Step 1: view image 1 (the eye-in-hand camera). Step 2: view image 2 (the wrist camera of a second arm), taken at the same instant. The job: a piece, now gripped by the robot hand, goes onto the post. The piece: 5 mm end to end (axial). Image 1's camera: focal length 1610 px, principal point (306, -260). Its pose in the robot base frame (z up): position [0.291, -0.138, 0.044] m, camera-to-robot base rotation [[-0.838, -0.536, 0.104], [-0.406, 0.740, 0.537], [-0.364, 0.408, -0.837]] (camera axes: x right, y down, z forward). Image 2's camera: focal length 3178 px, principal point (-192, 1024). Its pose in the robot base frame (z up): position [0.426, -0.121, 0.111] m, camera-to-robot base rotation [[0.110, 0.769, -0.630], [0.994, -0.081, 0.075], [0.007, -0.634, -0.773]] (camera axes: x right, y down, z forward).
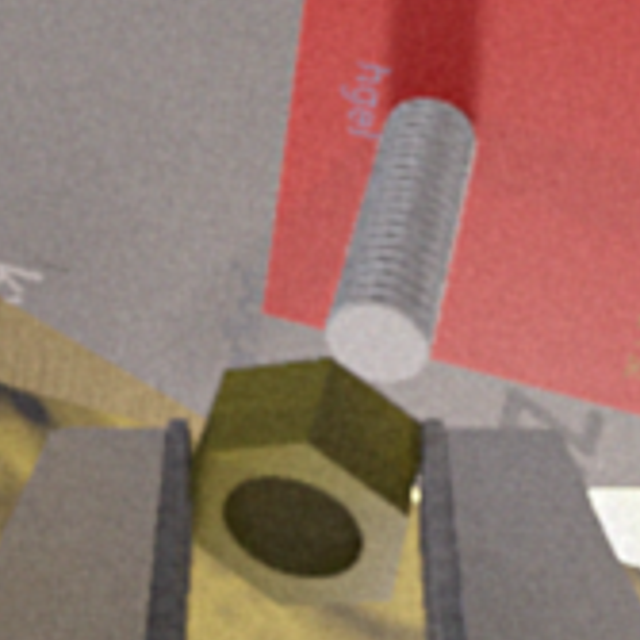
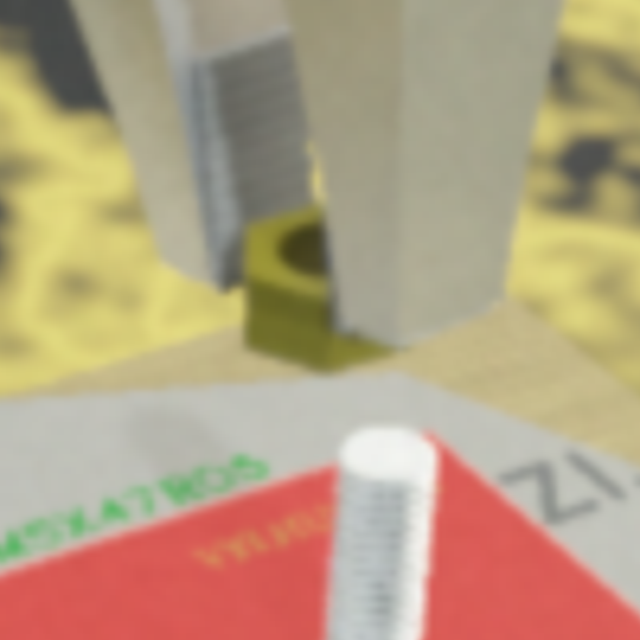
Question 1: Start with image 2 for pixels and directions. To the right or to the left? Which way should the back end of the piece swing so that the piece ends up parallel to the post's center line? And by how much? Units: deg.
0 deg
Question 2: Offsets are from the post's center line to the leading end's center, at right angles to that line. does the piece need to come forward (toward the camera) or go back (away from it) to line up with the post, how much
back, 4 mm
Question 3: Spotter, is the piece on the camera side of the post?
Yes
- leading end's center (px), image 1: (320, 433)
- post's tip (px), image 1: (376, 344)
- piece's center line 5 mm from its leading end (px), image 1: (293, 526)
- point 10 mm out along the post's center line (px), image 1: (336, 500)
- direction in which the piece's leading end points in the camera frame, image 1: [0.24, -0.44, 0.86]
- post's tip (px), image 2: (387, 453)
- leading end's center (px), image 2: (324, 327)
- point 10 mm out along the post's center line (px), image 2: (399, 310)
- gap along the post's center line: 11 mm
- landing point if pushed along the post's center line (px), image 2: (313, 490)
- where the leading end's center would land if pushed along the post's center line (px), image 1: (369, 257)
